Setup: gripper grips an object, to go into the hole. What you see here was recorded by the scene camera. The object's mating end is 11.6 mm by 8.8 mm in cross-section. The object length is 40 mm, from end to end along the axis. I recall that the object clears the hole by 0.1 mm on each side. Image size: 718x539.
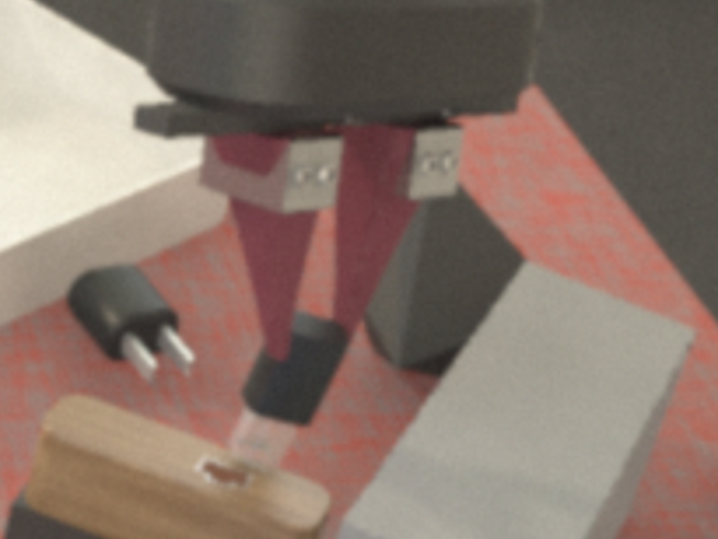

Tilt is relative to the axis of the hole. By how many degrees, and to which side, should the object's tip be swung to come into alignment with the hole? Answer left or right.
8 degrees, right
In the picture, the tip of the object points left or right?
left
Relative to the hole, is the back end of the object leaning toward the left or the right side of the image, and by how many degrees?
Toward the right side, 8 degrees
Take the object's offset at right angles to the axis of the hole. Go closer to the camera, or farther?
Closer.
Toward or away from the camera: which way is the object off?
Away from the camera
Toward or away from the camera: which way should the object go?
Toward the camera
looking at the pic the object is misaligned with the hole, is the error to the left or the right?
to the right
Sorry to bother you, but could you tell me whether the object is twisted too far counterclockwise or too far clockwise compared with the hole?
Counterclockwise
